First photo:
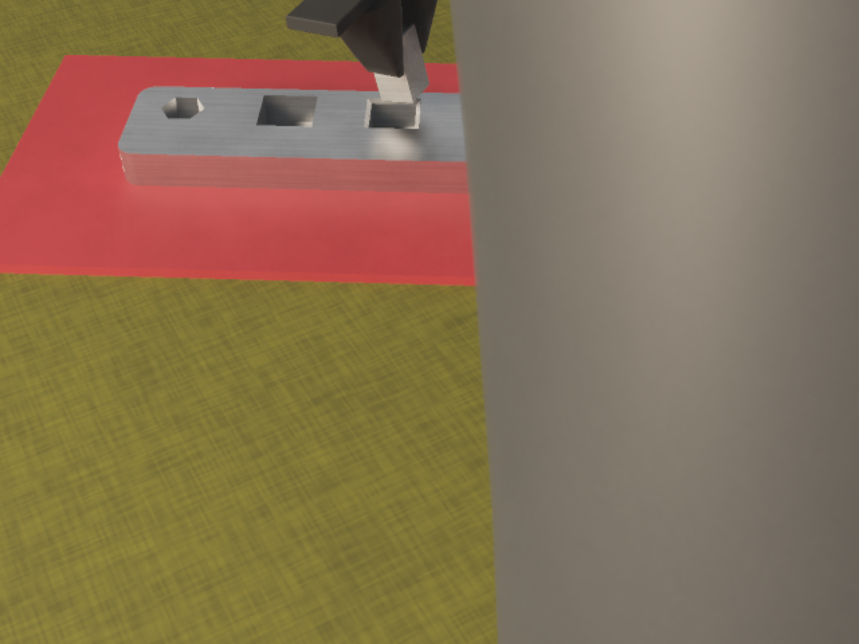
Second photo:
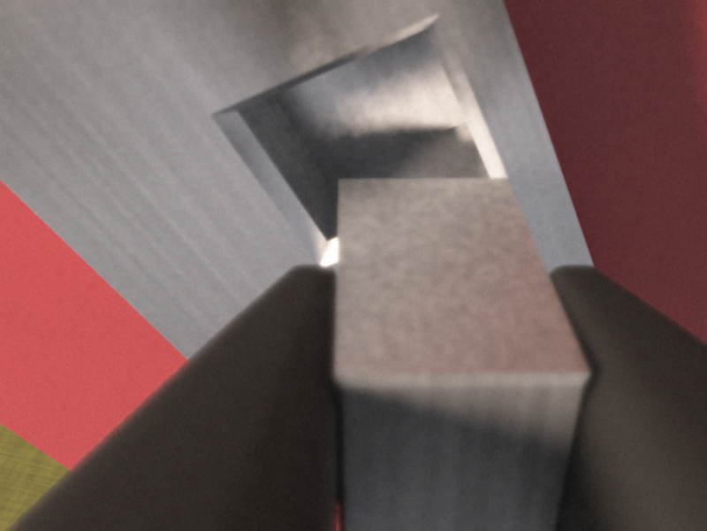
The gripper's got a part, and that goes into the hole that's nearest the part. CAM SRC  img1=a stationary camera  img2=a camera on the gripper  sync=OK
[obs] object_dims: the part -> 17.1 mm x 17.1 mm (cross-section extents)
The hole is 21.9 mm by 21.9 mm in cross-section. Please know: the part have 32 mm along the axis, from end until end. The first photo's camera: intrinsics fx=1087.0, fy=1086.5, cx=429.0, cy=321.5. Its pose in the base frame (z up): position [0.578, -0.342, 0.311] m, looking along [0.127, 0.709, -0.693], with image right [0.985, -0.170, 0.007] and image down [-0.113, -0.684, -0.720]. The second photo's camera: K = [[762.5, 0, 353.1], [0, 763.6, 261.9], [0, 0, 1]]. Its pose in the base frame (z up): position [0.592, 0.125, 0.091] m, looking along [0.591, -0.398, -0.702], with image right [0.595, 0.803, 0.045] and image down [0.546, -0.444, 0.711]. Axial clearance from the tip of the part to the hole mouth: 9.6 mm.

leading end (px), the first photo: (406, 93)
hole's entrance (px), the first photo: (392, 113)
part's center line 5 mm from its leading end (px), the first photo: (403, 84)
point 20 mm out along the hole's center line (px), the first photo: (391, 76)
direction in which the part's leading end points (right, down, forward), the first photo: [0.22, 0.75, 0.62]
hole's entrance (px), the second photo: (371, 158)
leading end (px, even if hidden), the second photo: (419, 248)
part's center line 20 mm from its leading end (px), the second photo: (438, 366)
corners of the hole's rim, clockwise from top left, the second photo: (236, 122), (428, 38), (494, 191), (327, 252)
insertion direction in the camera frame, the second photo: [-0.05, -0.71, 0.70]
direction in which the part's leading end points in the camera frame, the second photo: [-0.01, -0.52, 0.85]
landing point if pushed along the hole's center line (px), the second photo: (410, 191)
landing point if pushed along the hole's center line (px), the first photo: (406, 110)
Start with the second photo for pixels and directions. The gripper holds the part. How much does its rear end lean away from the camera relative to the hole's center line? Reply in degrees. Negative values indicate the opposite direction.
-14
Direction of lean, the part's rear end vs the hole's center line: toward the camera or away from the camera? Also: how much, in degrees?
toward, 14°
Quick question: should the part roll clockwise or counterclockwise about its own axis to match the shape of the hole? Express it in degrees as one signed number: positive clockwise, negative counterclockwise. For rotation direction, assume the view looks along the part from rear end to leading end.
-25
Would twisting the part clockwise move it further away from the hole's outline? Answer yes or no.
Yes
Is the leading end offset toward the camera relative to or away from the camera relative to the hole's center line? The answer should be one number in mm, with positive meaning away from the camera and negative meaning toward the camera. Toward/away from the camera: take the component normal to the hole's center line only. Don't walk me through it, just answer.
5.5
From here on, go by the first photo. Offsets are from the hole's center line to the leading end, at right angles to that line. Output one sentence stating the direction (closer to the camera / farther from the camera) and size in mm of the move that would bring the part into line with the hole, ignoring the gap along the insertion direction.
Move it 1.7 mm closer to the camera.
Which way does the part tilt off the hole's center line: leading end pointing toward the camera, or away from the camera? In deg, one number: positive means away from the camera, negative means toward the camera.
-5
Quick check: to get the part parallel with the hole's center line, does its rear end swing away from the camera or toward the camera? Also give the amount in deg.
toward, 5°
